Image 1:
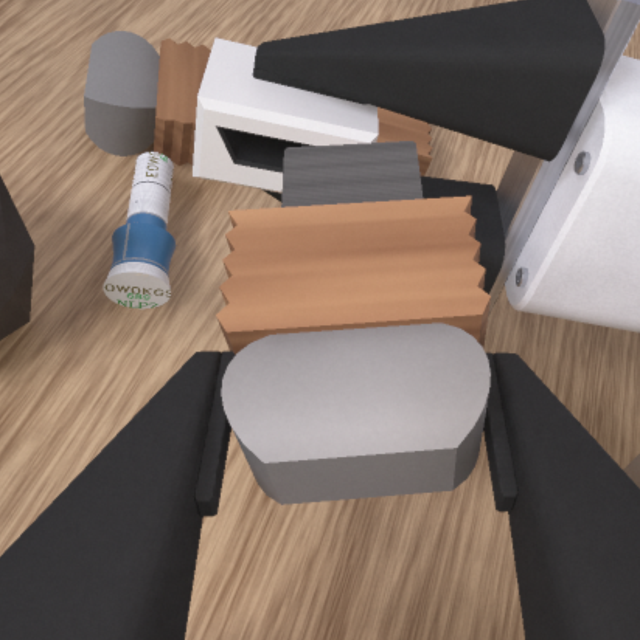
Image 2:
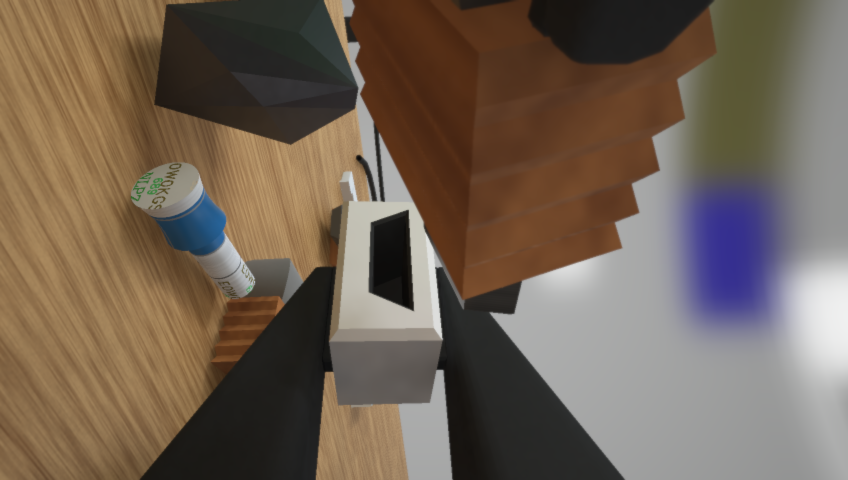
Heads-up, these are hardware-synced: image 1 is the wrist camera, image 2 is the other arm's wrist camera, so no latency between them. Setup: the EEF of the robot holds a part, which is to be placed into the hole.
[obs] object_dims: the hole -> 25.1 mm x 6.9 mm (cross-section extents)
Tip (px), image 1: [351, 157]
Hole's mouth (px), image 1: [281, 156]
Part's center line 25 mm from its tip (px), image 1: [355, 254]
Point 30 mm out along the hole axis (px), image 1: [269, 250]
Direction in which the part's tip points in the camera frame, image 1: [-0.09, -0.79, 0.61]
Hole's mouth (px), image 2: [390, 254]
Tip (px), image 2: [460, 263]
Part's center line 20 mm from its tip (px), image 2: [466, 169]
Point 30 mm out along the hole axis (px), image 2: [395, 123]
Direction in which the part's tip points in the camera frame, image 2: [0.03, 0.65, 0.76]
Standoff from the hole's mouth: 12 mm
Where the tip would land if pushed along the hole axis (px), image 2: [451, 306]
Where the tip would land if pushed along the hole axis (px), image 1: [351, 123]

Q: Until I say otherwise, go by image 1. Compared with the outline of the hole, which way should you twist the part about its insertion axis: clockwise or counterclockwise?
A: Twist it clockwise.

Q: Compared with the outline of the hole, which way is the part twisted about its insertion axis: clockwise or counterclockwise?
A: It's twisted counterclockwise.

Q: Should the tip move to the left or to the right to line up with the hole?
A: Left

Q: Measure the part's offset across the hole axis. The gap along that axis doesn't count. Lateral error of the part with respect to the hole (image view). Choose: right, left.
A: Right

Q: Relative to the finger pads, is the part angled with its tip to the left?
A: Yes

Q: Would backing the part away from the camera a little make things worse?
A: No

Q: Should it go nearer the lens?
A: No

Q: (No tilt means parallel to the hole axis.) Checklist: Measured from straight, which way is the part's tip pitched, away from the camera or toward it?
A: The tip is pitched 6° toward the camera.
